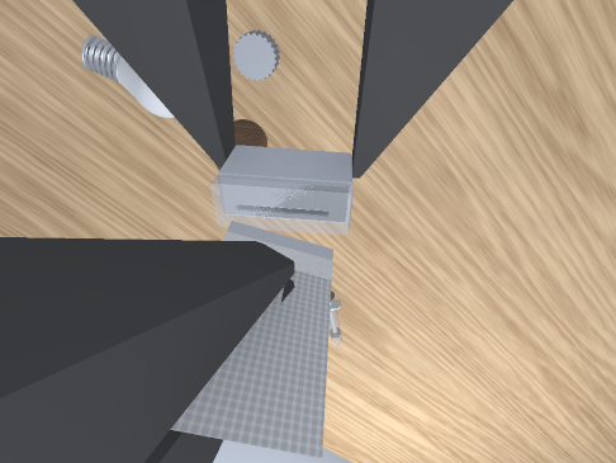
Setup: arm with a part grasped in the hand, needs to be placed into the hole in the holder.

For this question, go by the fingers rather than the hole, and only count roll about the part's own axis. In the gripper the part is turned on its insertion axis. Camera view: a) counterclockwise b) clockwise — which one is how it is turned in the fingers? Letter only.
b
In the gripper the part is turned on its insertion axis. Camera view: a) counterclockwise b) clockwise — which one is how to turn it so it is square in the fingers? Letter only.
a
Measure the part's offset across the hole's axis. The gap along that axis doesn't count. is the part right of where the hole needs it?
yes
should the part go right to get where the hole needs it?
no
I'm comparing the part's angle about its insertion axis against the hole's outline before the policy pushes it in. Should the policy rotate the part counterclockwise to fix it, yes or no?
Yes.
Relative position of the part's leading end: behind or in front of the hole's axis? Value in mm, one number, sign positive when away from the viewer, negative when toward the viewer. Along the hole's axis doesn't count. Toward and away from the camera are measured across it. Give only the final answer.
-4.2
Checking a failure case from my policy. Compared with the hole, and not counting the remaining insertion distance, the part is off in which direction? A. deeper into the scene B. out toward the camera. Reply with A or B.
B
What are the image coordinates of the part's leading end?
[283, 235]
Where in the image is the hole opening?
[282, 210]
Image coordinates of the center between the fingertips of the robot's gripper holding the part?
[278, 266]
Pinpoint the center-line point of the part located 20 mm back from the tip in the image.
[267, 302]
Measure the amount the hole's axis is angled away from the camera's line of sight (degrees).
34.4
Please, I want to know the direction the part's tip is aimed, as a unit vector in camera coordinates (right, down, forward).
[0.05, -0.61, 0.79]
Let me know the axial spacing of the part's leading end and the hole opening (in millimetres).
15.8
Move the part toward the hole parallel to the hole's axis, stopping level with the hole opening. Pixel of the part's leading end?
[292, 199]
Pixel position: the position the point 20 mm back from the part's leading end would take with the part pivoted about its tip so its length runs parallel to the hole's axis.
[267, 302]
